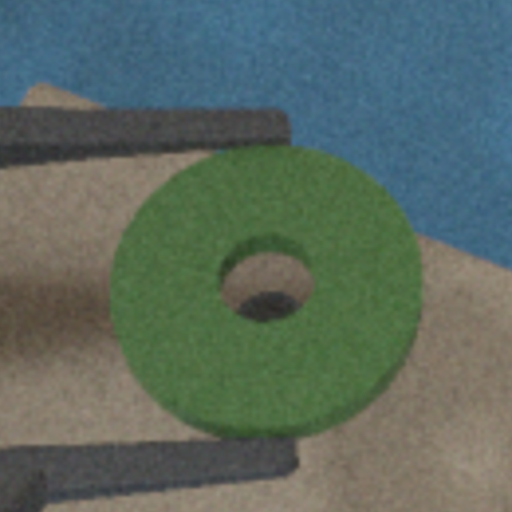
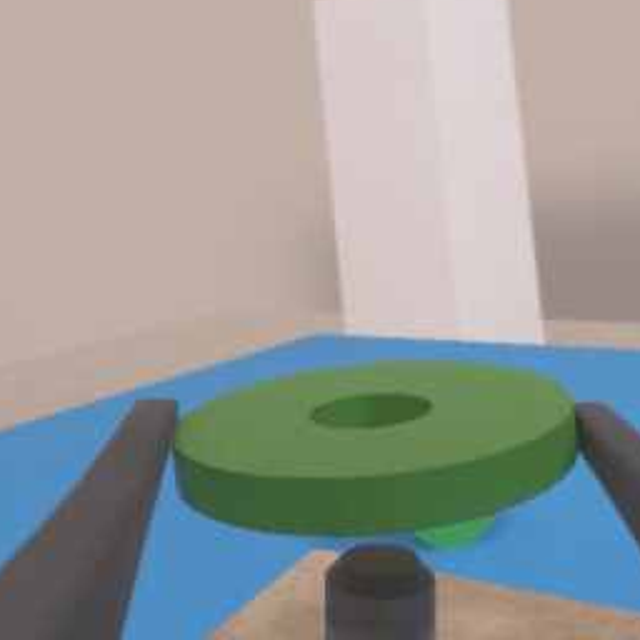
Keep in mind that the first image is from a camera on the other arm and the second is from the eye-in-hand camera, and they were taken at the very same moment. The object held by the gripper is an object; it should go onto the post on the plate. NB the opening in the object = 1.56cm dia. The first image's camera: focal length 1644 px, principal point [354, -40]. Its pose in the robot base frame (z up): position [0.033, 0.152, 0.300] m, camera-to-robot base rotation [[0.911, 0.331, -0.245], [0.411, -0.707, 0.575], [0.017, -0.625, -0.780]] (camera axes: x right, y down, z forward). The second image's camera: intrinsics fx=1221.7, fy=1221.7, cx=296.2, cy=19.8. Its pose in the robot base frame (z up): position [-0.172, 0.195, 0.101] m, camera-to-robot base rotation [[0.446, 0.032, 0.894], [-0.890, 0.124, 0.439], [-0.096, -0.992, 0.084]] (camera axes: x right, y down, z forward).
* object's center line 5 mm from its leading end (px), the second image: [371, 420]
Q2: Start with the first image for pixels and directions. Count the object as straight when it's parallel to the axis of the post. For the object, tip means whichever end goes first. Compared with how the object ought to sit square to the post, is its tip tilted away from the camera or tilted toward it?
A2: Toward it
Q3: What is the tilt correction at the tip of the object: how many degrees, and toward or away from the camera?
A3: 5.5° away from the camera
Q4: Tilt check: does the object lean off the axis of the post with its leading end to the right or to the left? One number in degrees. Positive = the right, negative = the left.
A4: -1.7
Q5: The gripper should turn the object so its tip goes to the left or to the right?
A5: So the tip goes to the right.
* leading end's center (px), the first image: [268, 295]
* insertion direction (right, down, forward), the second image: [0.00, 1.00, -0.03]
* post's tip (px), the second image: [380, 559]
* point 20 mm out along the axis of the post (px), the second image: [380, 397]
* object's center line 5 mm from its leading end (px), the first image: [267, 281]
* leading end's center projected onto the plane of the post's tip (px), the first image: [273, 322]
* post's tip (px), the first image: [269, 325]
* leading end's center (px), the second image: [375, 460]
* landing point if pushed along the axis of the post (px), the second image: [375, 556]
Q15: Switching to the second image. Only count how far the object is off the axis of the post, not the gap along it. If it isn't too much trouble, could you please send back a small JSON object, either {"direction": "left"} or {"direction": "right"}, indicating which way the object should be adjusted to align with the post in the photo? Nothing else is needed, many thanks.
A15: {"direction": "right"}
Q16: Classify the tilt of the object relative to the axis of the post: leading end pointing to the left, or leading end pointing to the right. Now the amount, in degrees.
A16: 5.8° right
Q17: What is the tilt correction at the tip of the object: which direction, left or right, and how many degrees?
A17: Left, 5.8°
